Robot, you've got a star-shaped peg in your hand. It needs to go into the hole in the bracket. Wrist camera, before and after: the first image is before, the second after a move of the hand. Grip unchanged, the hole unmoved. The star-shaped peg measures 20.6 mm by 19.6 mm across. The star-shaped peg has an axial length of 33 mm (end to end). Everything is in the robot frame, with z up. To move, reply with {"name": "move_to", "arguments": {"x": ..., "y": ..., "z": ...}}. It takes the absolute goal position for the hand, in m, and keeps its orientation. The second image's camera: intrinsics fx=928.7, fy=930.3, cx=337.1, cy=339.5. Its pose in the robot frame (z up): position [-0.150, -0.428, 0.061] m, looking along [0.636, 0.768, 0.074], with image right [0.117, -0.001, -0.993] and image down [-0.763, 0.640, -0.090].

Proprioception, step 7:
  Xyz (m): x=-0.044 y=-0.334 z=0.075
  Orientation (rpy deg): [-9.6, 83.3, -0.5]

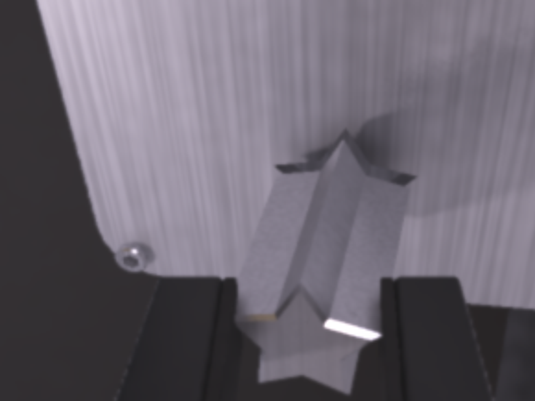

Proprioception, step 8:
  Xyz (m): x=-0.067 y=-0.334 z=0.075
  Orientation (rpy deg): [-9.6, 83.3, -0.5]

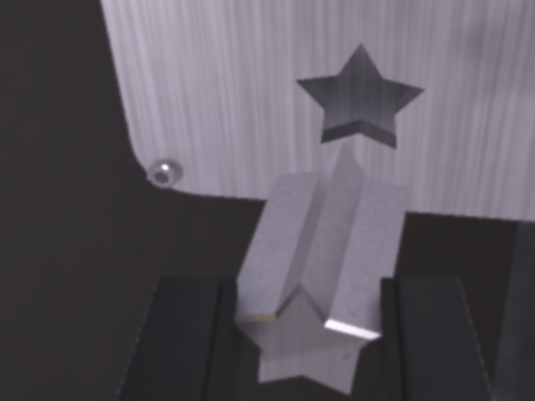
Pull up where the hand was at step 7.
x=-0.044 y=-0.334 z=0.075
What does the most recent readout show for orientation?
[-9.6, 83.3, -0.5]
